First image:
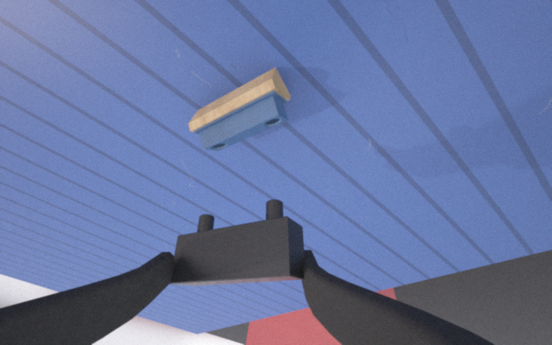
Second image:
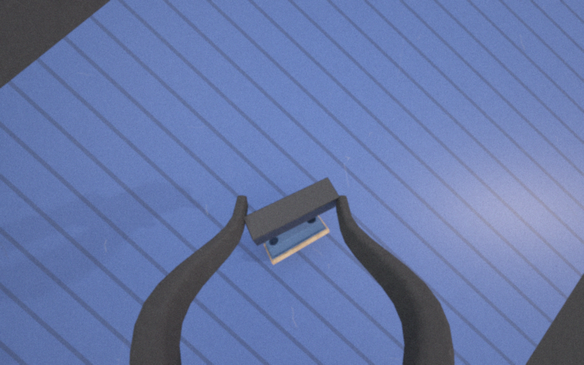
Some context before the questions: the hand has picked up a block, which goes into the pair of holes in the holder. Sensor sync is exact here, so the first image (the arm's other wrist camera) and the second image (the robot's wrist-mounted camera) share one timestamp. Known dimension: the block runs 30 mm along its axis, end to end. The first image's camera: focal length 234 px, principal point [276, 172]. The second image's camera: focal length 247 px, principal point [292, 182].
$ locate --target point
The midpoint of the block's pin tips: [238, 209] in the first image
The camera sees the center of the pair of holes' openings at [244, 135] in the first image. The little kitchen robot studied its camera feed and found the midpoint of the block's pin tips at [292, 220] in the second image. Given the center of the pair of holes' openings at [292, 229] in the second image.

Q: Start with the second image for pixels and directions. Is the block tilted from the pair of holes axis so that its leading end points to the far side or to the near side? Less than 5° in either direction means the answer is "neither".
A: Far side
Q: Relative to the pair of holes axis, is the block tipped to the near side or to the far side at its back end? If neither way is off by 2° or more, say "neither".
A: Near side
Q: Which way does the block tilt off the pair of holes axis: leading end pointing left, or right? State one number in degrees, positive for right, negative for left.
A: -5.5
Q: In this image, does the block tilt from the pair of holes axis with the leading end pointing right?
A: No
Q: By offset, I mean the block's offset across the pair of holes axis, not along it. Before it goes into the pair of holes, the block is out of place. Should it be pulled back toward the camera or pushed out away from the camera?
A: Pushed out
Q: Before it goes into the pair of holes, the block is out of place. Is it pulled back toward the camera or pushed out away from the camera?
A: Pulled back
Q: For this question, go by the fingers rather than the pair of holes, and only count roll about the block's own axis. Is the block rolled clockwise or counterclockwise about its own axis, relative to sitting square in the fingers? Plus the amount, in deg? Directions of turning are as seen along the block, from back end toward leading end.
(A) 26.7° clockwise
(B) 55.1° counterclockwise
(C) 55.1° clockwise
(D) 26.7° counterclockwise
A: D
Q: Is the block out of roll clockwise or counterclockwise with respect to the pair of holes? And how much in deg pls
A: Clockwise, 1.7°
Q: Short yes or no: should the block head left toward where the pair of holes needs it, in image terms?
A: Yes
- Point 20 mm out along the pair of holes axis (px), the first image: [253, 169]
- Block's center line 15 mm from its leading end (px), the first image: [236, 243]
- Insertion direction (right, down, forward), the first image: [-0.27, -0.95, 0.13]
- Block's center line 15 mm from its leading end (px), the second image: [292, 214]
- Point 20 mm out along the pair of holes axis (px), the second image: [286, 215]
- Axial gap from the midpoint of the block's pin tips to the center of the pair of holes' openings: 39.6 mm
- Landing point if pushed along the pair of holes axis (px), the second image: [304, 248]
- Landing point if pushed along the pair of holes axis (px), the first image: [217, 128]
